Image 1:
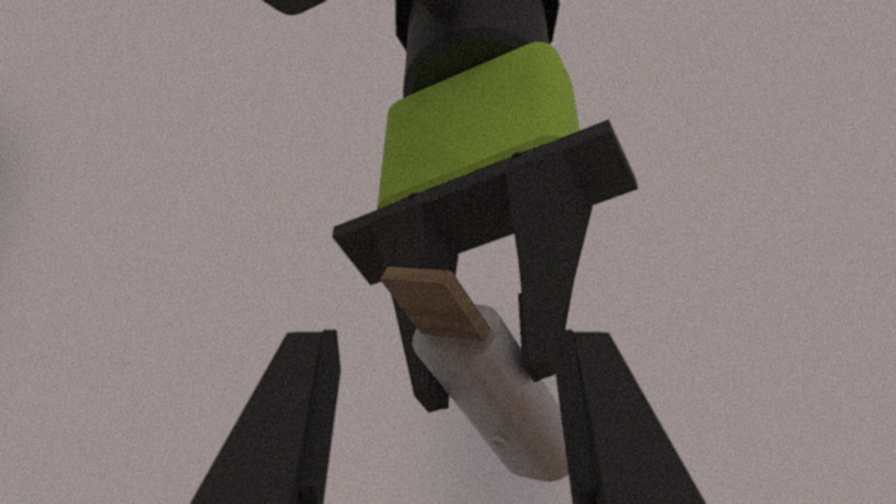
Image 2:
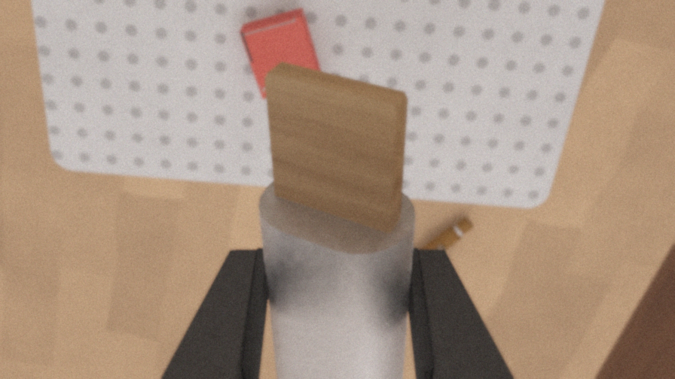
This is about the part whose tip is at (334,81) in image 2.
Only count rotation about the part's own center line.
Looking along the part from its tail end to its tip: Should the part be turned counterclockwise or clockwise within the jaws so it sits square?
clockwise
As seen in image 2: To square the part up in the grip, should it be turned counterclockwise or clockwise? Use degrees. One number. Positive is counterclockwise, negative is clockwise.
28
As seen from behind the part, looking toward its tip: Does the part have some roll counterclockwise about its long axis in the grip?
yes
